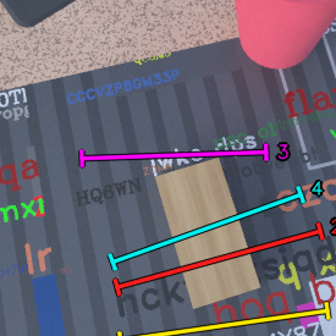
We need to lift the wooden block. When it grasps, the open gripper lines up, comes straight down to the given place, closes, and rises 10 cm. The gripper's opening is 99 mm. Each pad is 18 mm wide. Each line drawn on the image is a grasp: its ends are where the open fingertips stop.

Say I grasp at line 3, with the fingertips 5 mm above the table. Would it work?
No
